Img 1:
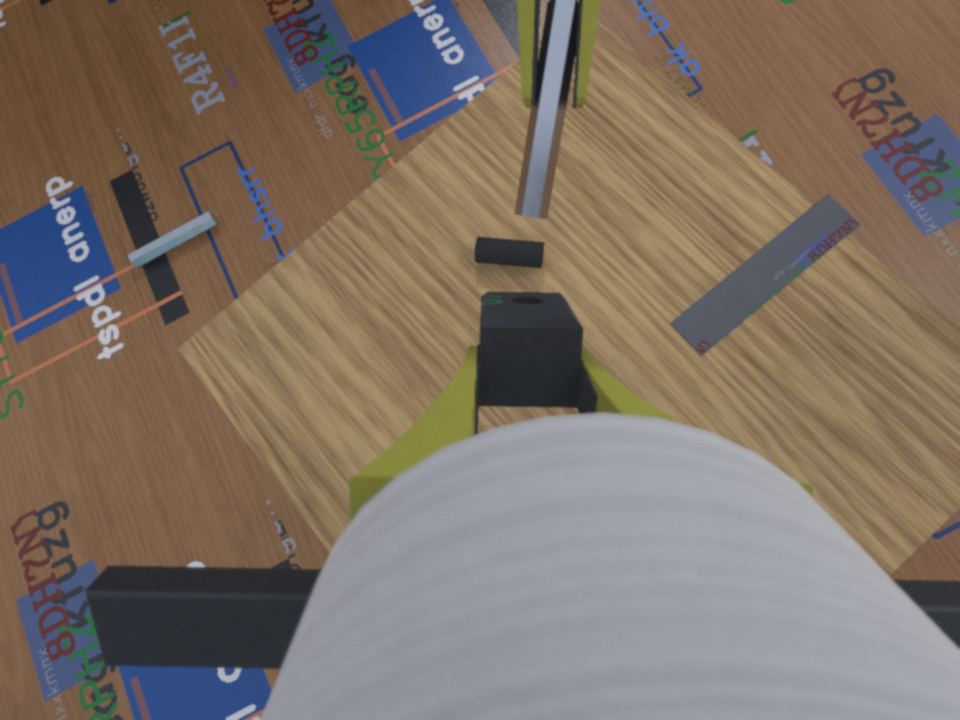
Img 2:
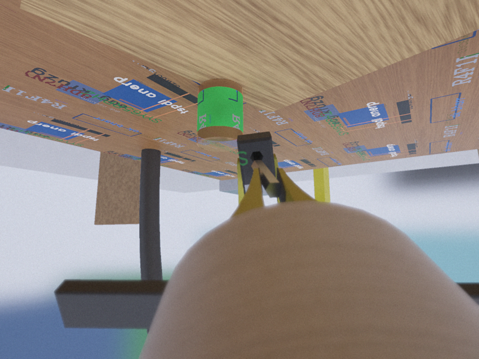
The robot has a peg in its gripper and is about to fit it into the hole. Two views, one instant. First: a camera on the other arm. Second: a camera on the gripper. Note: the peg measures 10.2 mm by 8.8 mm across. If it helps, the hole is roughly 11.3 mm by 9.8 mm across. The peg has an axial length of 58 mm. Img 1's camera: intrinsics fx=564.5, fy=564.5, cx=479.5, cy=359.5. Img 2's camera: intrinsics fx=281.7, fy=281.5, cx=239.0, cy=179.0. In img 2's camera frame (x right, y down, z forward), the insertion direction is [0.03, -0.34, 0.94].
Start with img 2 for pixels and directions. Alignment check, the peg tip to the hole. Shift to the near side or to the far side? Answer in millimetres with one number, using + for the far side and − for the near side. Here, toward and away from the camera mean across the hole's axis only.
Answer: 0.4

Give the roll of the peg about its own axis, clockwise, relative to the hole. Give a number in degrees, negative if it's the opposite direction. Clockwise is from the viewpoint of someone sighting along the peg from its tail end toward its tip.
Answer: 7.1

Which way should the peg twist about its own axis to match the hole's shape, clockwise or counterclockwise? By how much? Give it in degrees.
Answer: Counterclockwise, 7.1°

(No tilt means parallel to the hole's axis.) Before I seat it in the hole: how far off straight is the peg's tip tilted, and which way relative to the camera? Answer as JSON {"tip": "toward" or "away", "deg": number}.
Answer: {"tip": "away", "deg": 2.9}

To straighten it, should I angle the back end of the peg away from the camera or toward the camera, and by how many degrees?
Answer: Away from the camera, 2.9 degrees

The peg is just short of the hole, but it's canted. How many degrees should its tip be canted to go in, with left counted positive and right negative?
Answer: -7.5°

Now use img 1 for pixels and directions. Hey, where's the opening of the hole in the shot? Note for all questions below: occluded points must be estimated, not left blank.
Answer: [527, 300]

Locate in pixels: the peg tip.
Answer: [530, 216]

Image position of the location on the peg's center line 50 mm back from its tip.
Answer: [560, 34]

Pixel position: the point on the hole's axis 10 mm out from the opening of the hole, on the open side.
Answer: [528, 269]

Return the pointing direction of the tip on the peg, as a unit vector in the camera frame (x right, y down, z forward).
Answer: [-0.14, 0.95, 0.27]

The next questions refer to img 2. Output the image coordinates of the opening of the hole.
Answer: [256, 157]

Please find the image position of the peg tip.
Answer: [257, 165]

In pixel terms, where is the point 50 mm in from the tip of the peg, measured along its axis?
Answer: [271, 186]

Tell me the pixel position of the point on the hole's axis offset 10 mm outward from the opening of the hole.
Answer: [257, 160]

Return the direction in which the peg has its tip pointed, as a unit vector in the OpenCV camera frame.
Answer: [-0.10, -0.28, 0.96]

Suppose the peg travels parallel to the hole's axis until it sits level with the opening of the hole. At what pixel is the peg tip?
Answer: [256, 156]

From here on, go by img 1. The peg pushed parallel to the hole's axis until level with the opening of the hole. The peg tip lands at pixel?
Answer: [527, 300]
